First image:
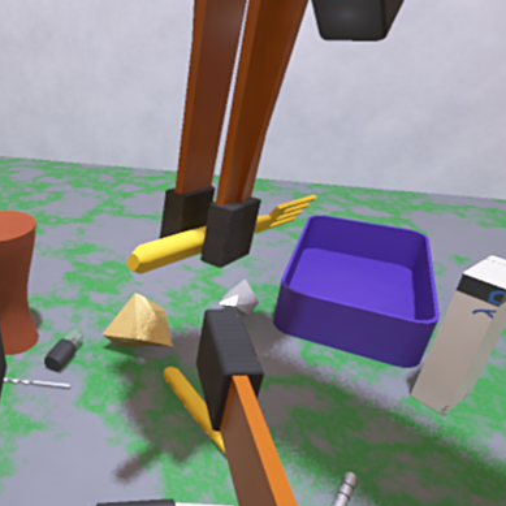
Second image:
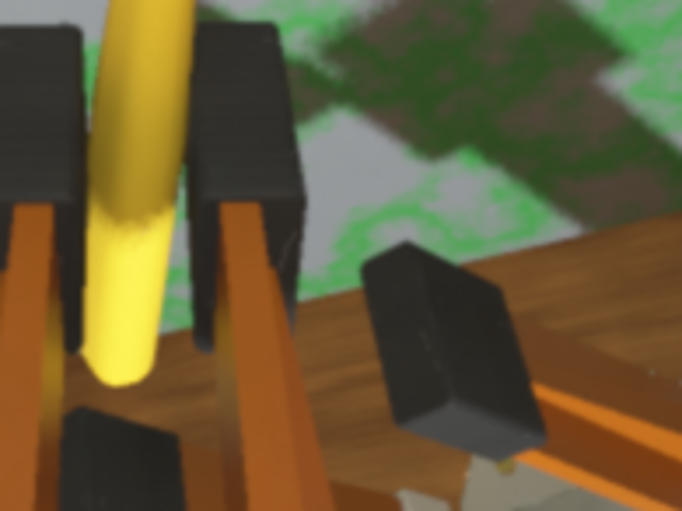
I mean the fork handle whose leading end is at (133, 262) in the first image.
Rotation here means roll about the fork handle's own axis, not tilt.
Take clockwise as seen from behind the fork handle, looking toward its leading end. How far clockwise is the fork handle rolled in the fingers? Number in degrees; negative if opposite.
-30
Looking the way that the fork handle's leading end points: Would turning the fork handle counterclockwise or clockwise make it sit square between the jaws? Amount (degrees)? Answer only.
Clockwise, 30 deg
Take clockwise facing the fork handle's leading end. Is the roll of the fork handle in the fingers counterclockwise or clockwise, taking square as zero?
Clockwise
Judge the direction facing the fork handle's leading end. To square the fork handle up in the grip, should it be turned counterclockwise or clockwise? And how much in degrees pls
Counterclockwise, 30 deg
